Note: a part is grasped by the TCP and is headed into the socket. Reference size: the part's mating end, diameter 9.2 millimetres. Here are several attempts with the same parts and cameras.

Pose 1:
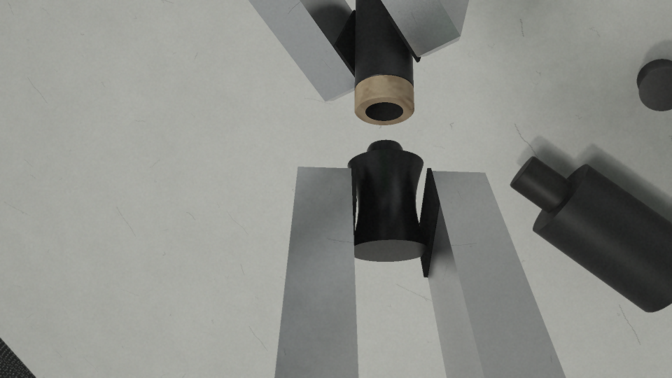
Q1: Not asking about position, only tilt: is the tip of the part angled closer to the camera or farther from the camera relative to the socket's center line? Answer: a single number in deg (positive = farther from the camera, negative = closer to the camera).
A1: -0.1
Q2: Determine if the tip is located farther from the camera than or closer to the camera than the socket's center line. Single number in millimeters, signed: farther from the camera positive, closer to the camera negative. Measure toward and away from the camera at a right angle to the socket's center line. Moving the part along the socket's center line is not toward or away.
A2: 0
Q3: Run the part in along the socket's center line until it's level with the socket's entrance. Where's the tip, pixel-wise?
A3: (384, 111)
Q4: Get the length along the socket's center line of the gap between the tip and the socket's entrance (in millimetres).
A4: 10

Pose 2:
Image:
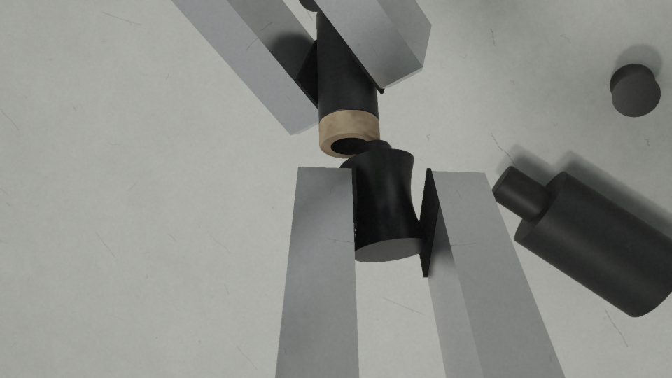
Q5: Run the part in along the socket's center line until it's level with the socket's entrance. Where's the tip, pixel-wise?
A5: (373, 145)
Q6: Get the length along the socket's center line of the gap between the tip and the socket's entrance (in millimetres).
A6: 1
